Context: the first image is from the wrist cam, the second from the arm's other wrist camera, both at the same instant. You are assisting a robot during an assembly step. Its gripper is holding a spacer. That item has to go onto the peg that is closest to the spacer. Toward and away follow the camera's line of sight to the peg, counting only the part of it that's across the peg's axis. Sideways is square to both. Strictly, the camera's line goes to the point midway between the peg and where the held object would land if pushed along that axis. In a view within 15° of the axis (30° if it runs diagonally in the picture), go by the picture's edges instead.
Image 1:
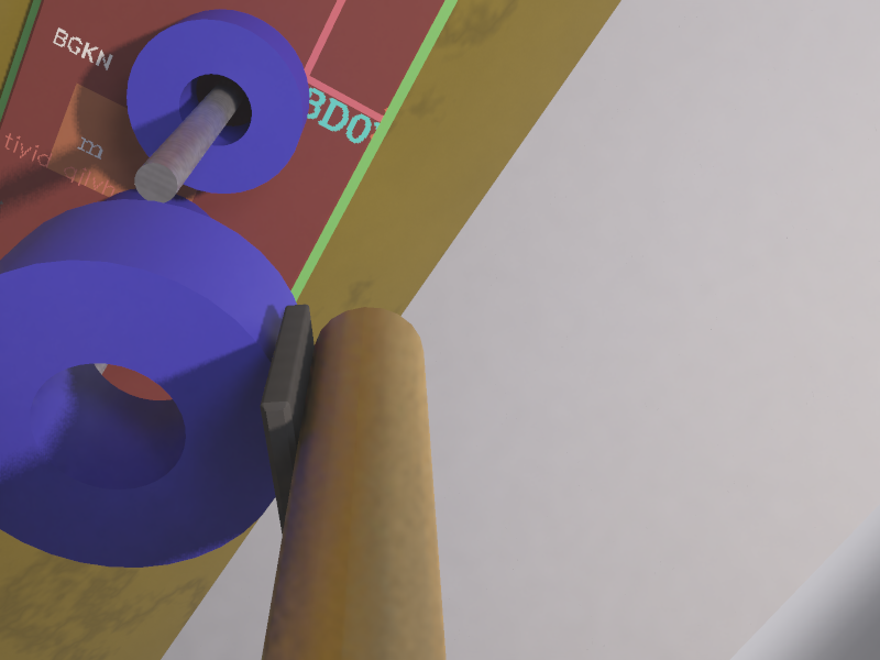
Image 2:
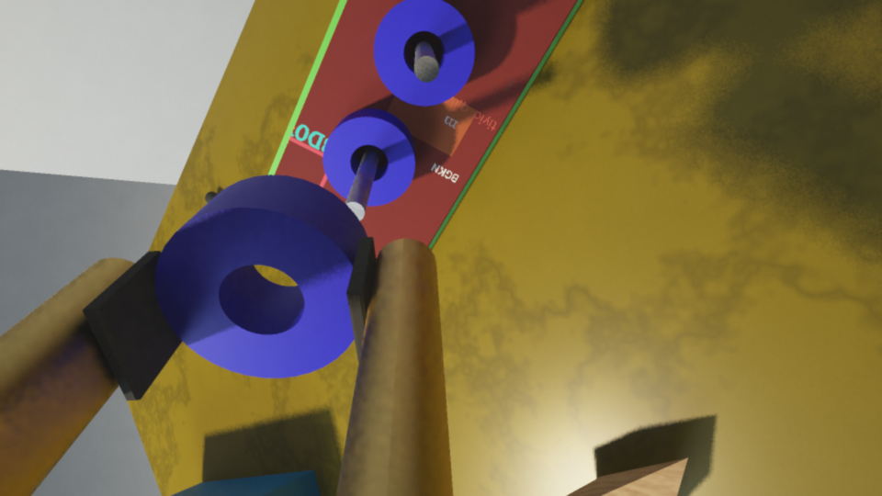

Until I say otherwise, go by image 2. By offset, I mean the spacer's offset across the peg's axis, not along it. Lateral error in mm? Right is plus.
-10 mm

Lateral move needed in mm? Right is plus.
10 mm

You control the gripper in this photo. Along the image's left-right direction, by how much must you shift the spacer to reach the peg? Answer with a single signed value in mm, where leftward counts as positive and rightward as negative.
-10 mm

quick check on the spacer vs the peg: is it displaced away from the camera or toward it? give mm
toward the camera, 2 mm

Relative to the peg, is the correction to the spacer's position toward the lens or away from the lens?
Away from the lens
